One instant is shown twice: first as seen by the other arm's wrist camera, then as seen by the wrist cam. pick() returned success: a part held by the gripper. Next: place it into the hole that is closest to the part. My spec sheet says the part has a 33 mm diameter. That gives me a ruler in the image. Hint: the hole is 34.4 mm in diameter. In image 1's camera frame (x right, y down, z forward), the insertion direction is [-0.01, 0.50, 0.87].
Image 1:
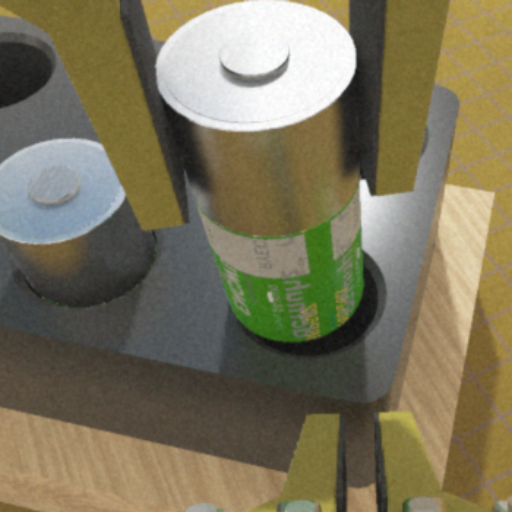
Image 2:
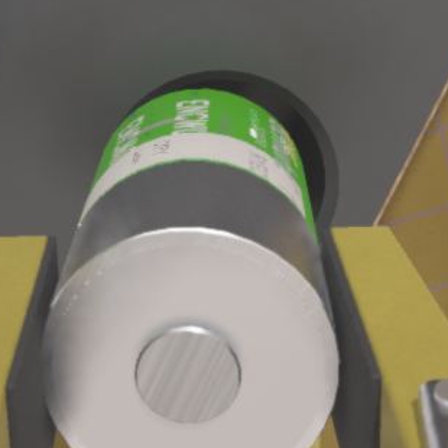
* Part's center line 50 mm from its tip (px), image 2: (191, 327)
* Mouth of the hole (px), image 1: (309, 292)
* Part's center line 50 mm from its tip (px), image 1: (265, 115)
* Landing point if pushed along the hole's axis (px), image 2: (200, 183)
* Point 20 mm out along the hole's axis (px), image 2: (223, 230)
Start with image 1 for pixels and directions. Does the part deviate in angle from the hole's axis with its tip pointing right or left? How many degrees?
Right, 2°
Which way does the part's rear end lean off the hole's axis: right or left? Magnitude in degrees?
Left, 2°
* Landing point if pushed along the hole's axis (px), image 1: (296, 292)
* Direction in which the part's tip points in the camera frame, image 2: [0.03, -0.29, 0.96]
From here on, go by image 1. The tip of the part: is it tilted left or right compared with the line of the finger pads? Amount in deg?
Right, 2°
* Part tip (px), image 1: (295, 285)
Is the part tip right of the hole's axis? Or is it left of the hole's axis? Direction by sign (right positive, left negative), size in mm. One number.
-3.1
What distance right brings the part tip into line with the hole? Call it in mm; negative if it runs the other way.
3.1
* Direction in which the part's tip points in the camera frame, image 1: [0.02, 0.49, 0.87]
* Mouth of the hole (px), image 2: (220, 186)
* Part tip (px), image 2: (200, 189)
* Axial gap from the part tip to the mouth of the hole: 3.0 mm
